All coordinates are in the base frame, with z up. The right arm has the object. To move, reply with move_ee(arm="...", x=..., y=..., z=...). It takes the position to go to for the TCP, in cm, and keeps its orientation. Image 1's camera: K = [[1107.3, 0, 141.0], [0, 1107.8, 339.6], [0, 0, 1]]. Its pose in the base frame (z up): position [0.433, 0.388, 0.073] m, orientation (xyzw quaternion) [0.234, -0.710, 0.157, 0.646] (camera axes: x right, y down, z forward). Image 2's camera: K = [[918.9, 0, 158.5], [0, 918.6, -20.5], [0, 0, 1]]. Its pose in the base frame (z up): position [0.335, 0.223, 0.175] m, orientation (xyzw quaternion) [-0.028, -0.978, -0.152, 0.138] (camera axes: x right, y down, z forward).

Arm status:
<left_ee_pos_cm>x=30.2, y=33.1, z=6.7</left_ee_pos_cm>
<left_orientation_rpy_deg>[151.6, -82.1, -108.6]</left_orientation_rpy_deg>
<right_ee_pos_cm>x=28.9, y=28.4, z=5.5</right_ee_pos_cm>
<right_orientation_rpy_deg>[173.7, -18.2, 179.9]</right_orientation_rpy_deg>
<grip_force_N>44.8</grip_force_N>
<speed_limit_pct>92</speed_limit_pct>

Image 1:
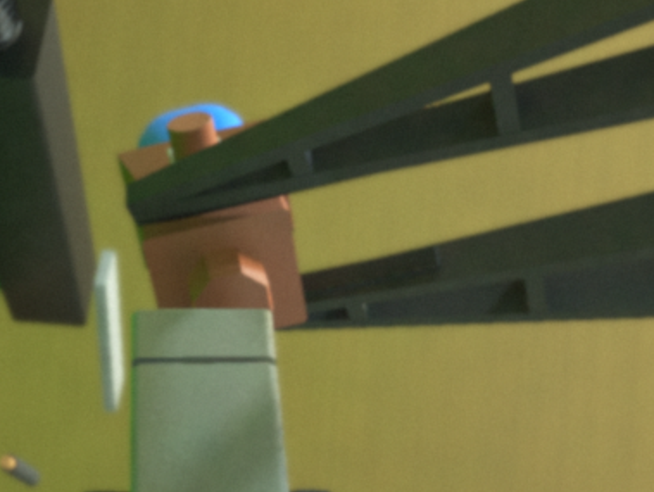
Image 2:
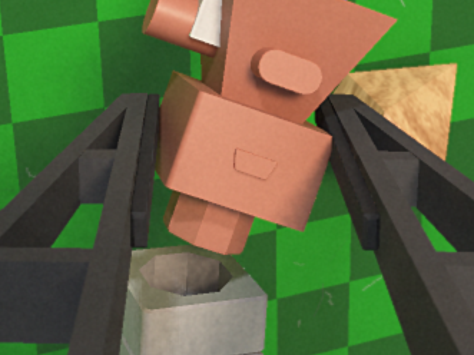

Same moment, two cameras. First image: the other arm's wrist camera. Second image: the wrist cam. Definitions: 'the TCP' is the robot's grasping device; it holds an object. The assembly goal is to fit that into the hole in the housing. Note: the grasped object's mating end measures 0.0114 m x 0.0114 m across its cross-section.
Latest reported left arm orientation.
[151.6, -82.1, -108.6]
